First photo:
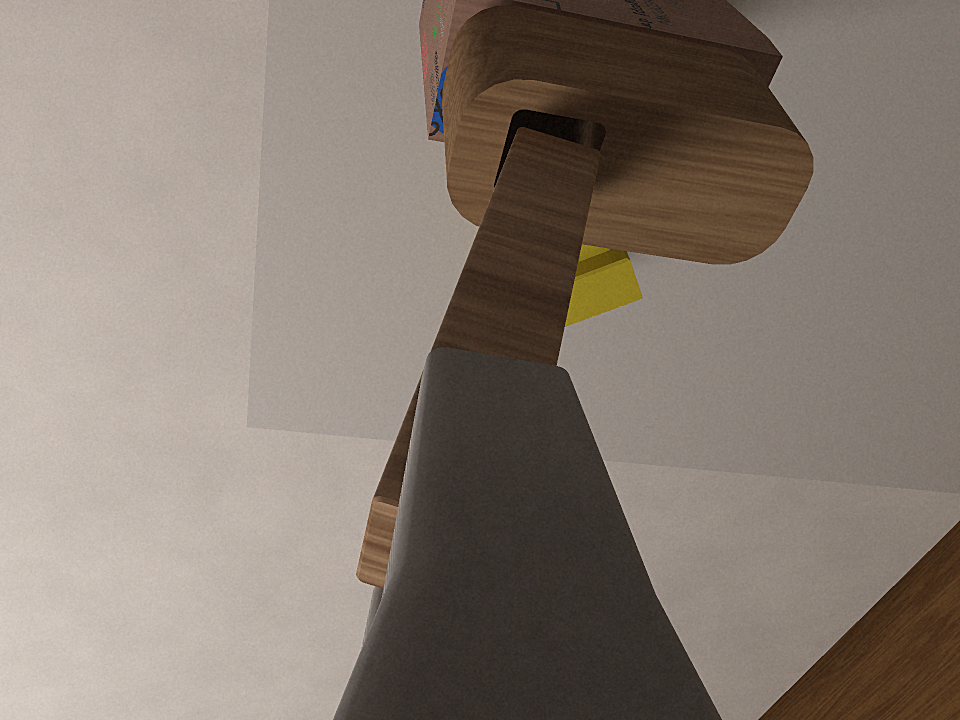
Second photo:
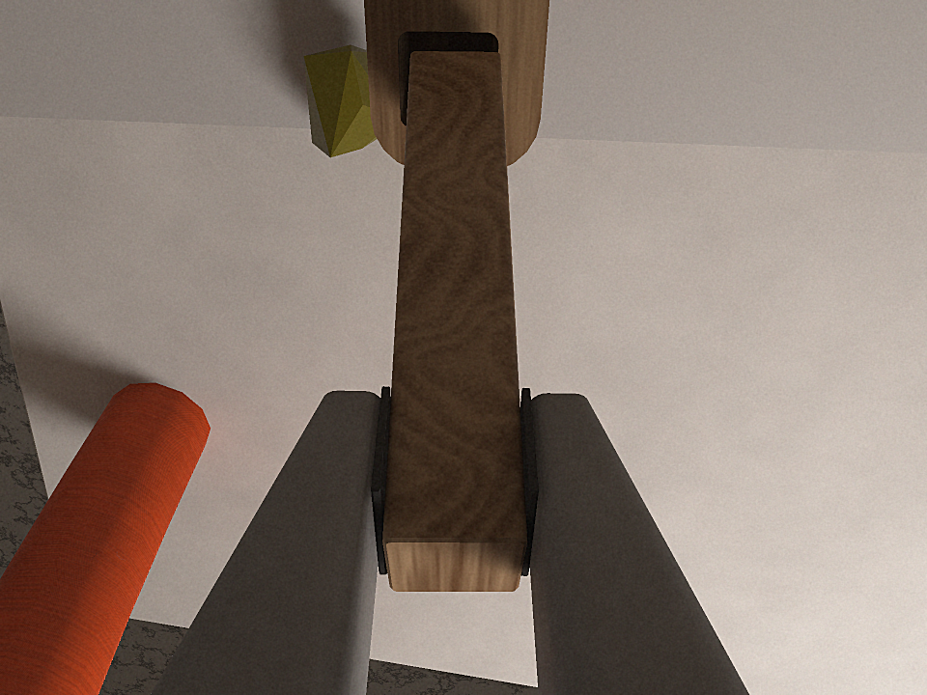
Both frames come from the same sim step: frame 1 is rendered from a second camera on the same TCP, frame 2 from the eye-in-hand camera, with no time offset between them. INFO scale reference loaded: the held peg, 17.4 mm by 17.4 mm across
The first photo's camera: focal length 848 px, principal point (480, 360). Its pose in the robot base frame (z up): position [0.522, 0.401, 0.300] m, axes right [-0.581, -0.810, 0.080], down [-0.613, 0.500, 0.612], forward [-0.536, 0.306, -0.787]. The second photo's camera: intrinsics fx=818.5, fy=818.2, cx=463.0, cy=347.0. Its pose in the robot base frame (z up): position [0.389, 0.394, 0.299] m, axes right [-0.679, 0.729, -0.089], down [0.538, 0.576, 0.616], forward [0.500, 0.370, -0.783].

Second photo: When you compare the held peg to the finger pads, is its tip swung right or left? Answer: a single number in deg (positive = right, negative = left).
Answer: -1
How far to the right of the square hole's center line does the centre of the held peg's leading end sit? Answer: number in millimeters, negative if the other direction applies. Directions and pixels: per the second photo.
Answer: 1.5
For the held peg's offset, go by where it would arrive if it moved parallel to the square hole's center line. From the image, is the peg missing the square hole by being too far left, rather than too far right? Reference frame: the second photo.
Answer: No
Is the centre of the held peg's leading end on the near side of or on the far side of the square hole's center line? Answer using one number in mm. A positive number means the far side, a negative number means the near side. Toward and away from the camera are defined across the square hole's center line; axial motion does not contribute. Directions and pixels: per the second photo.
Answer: 0.0
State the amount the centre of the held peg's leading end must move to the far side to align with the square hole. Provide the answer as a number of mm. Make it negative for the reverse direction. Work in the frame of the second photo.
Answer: 0.0
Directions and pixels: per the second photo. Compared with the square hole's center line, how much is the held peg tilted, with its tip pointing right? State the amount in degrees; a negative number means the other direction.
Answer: -1
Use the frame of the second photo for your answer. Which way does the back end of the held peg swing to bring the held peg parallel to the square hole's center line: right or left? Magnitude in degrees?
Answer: 1° left
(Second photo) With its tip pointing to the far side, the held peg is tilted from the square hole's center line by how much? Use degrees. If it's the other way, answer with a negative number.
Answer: -15
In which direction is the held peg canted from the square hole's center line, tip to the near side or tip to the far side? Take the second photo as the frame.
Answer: near side
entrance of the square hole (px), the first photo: (548, 159)
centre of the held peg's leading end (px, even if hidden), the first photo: (548, 174)
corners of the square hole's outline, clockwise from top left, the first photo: (514, 107), (609, 124), (580, 207), (491, 192)
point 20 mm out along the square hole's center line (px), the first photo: (561, 212)
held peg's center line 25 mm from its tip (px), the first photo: (529, 238)
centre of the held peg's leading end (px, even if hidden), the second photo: (455, 88)
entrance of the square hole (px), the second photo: (448, 81)
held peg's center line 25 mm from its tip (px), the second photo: (455, 174)
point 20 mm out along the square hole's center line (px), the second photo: (446, 121)
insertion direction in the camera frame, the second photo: [0.00, -0.62, 0.79]
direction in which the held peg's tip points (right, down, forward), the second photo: [0.00, -0.80, 0.59]
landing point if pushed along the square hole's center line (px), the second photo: (455, 82)
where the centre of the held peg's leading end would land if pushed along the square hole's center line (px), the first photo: (546, 165)
